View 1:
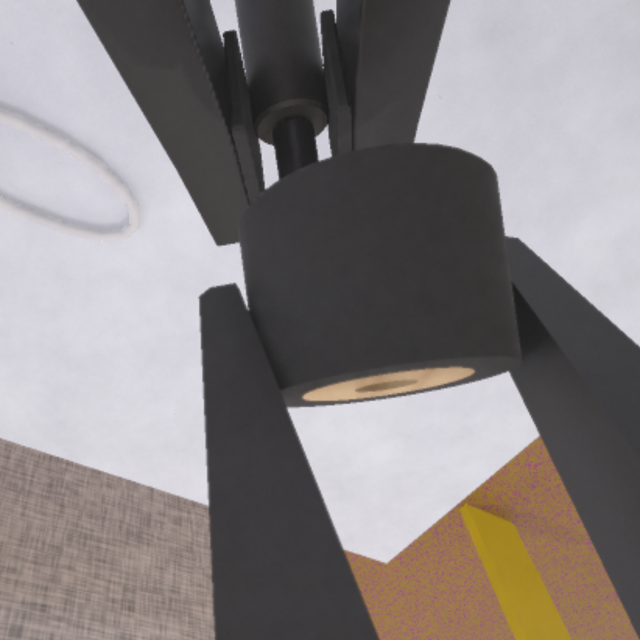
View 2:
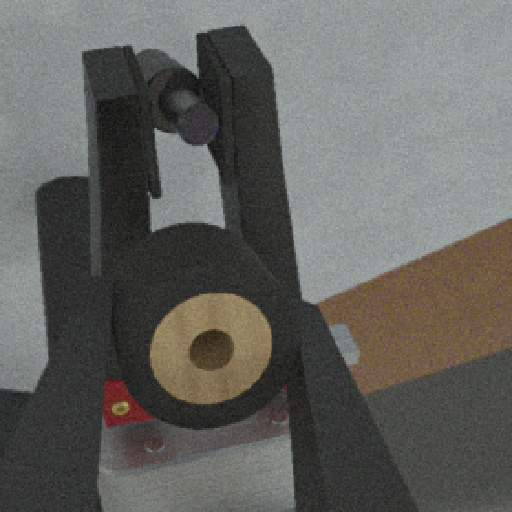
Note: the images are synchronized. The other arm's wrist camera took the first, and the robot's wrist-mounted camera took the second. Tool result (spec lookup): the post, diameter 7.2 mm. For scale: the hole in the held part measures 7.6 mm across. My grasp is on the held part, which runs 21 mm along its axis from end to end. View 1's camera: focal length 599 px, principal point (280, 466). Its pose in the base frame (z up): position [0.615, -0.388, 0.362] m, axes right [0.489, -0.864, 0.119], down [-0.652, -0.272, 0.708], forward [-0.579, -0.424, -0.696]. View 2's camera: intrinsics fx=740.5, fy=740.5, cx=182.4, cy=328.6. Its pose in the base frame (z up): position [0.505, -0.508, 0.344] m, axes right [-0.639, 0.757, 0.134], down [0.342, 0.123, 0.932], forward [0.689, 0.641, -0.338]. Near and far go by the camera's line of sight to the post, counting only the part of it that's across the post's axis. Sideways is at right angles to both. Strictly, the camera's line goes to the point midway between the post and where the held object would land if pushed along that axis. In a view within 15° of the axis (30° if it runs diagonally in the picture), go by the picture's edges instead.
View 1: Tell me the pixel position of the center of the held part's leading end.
(363, 210)

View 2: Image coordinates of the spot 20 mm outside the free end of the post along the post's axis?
(223, 152)

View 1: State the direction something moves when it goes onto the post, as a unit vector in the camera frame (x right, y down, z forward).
[-0.15, -0.99, 0.01]

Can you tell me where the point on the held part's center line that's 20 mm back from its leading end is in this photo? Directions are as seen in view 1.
(385, 376)

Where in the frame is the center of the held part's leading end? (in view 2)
(187, 298)

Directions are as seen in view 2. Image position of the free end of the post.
(198, 126)

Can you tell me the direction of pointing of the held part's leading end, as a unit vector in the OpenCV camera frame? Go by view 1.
[-0.13, -0.99, 0.01]

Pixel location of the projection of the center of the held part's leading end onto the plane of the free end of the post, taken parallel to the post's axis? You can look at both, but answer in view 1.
(360, 189)

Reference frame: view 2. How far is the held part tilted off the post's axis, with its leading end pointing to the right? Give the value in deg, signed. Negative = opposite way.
-0.9

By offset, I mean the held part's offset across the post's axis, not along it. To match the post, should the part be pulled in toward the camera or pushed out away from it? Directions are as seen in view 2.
Pulled in

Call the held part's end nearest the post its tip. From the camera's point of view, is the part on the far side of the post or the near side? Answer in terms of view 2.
The far side

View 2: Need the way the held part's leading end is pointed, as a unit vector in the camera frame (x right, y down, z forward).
[-0.18, -0.43, 0.88]

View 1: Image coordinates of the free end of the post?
(314, 278)

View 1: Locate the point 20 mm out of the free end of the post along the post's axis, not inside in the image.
(332, 393)

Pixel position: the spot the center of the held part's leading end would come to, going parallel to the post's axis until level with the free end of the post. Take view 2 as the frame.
(185, 293)

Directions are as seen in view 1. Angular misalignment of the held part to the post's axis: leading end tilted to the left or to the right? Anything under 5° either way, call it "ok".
ok
